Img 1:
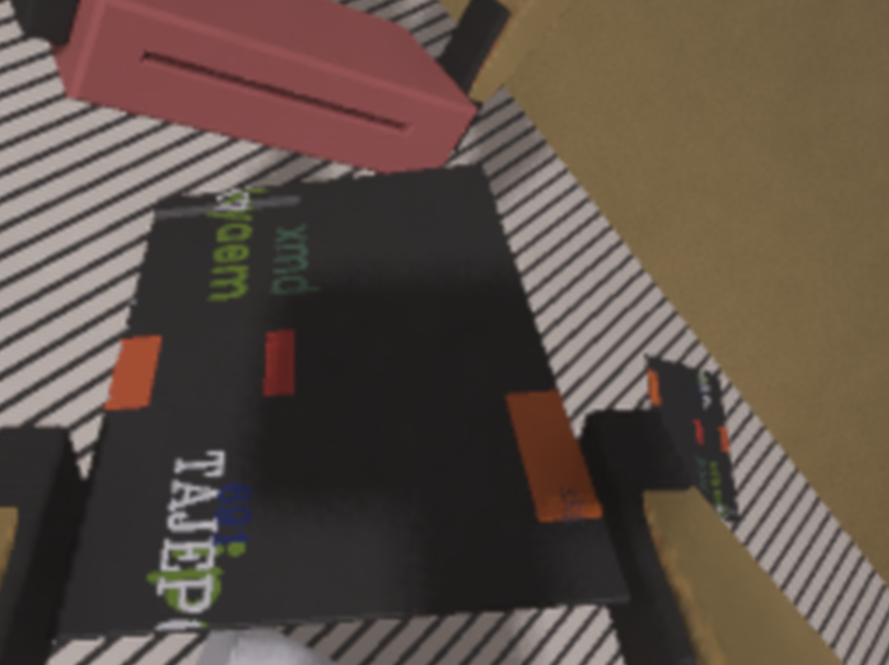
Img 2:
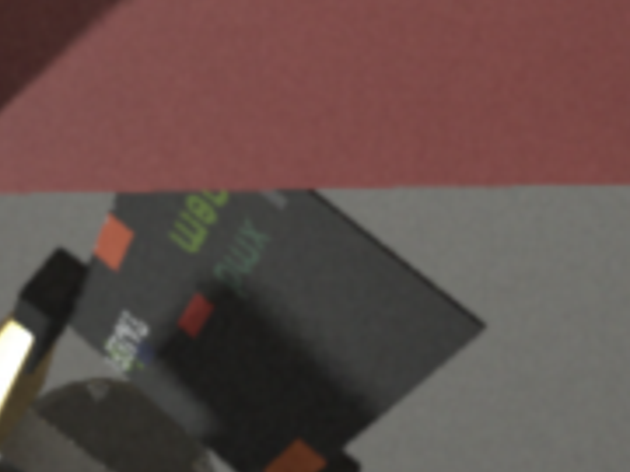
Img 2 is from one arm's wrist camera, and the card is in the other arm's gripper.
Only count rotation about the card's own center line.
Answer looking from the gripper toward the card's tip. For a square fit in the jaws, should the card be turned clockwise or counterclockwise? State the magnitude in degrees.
5 degrees clockwise

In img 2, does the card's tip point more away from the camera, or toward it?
toward
